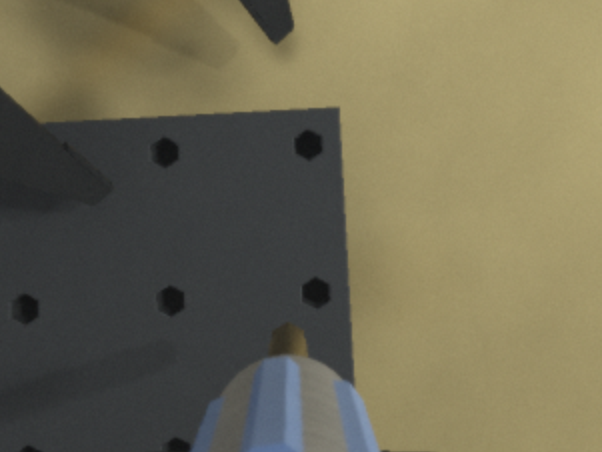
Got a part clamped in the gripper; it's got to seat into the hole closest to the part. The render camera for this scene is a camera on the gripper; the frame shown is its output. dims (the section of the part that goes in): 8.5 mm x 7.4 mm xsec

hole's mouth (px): (315, 293)
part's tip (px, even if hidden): (288, 339)
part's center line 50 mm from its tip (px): (287, 393)
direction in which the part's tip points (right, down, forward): [-0.04, 0.07, 1.00]

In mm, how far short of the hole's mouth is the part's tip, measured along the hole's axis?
Hard to tell from nearly end-on: probably 33 to 58 mm. A side view would help.
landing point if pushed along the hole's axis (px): (294, 311)

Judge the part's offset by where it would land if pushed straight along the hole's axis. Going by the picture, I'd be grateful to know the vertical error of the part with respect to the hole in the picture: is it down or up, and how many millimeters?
Down, 5.2 mm

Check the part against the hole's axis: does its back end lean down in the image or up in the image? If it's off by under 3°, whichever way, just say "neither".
neither

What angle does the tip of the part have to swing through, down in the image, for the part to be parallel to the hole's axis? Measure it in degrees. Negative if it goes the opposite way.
0

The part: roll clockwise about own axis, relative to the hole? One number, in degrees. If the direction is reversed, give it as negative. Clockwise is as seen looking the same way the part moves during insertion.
3

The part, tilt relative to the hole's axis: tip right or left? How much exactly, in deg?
left, 2°

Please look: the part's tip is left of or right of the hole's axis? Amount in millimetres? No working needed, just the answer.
left, 6.2 mm

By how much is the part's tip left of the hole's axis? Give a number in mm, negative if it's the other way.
6.2
